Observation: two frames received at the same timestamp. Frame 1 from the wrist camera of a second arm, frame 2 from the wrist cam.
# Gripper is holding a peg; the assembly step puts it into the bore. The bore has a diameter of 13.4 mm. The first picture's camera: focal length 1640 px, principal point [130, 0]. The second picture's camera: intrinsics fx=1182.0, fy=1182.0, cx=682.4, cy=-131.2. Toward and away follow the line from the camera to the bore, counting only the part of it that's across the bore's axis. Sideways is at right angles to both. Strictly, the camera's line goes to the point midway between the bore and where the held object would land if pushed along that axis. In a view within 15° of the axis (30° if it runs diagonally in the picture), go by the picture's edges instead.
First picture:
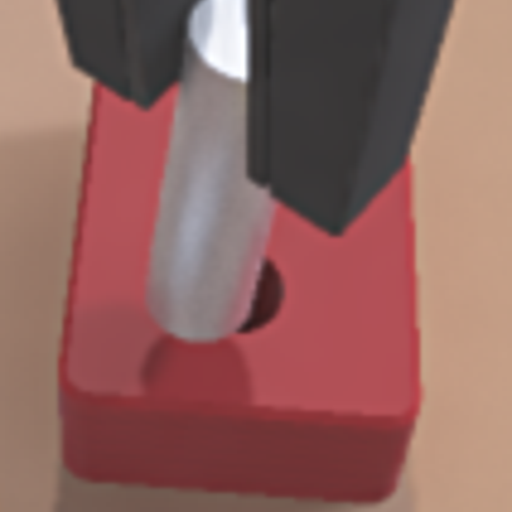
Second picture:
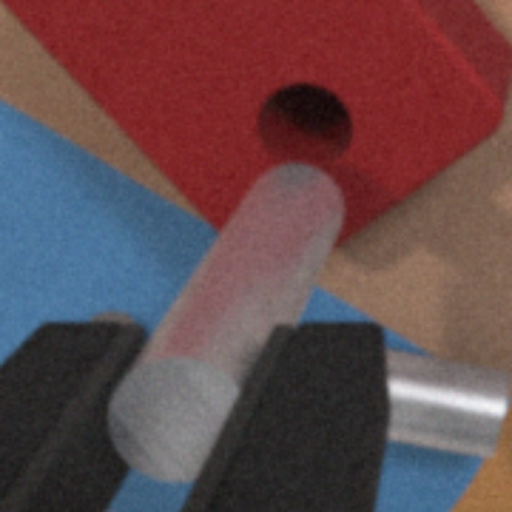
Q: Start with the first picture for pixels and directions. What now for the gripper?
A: Tilt the peg's back end 4° to the left, pivoting on its tip. Shift the peg 4.3 mm to the right and 7.0 mm away from the viewer. Then guide it straight in.
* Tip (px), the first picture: [197, 294]
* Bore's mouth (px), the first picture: [232, 288]
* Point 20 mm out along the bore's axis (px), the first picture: [242, 197]
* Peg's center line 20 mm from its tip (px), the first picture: [218, 195]
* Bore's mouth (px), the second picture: [305, 127]
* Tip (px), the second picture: [295, 209]
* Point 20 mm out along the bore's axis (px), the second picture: [262, 195]
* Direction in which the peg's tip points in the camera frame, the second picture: [-0.08, -0.15, 0.99]
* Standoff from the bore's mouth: 8.6 mm
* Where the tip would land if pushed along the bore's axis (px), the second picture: [311, 179]
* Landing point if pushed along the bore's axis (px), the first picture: [194, 331]
